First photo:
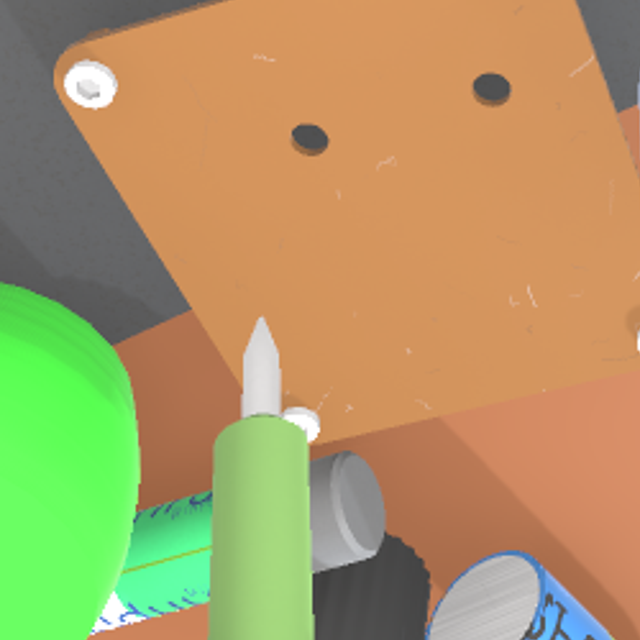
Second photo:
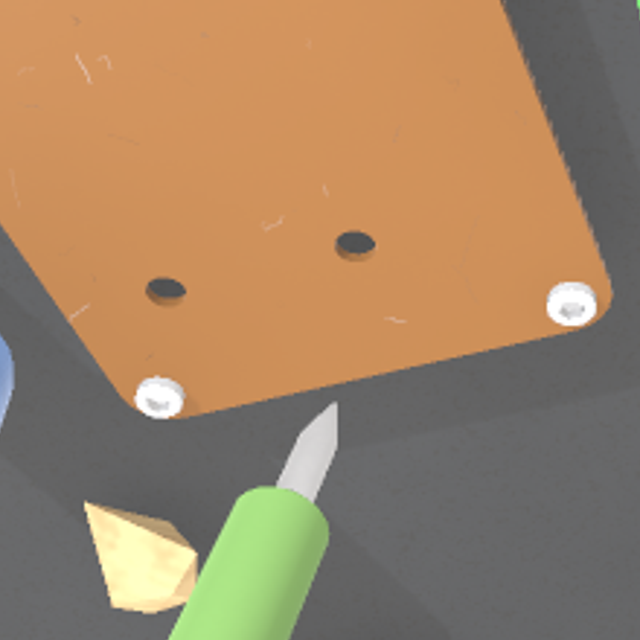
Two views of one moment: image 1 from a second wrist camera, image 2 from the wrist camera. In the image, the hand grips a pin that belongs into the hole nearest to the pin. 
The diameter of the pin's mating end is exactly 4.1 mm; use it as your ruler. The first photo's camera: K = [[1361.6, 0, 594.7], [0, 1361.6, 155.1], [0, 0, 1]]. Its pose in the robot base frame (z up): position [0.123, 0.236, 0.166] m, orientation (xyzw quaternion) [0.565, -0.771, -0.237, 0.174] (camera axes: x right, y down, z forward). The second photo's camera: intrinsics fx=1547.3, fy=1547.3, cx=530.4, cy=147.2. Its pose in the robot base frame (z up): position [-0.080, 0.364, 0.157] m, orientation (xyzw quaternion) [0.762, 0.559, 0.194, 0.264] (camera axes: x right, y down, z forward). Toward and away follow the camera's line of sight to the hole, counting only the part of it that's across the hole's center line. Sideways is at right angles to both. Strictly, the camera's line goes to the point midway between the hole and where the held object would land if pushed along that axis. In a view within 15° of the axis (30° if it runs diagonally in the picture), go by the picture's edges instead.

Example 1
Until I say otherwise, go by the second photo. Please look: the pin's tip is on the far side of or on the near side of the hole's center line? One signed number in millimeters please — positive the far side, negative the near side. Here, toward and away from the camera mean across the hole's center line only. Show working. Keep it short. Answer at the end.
The second photo: leading end at [334, 404], hole at [355, 246]
The first photo: leading end at [261, 318], hole at [309, 139]
Let g be the gap along the axis, d the offset away from the second photo's camera, and s the offset to the right in the second photo
s ≈ 0.0 mm
In the second photo it looks 17.2 mm out along the axis: 0.67 g + 0.74 d = 17.2
In the first photo it looks 21.9 mm out along the axis: 0.58 g - 0.8 d + 0.16 s = 21.9
Solving: g = 31.0 mm, d = -4.9 mm
Answer: -4.9

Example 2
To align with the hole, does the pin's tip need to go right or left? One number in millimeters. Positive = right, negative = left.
0.0

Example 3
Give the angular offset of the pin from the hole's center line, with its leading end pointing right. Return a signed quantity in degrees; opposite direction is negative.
11

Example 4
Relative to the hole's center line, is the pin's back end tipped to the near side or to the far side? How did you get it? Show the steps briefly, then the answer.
If it were straight, the pin would be seen about 48° from end-on
It's seen about 43° from end-on
Its back end leans 48 - 43 = 5° to the near side, so its leading end points to the far side
Answer: Near side
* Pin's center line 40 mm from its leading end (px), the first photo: [261, 624]
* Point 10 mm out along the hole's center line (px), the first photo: [295, 182]
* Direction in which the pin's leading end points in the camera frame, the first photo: [-0.18, -0.66, 0.73]
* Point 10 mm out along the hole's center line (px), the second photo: [348, 302]
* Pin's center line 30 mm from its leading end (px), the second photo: [241, 612]
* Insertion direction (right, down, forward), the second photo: [0.00, -0.62, 0.79]
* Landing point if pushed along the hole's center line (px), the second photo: [359, 217]
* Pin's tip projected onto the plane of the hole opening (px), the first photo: [307, 169]
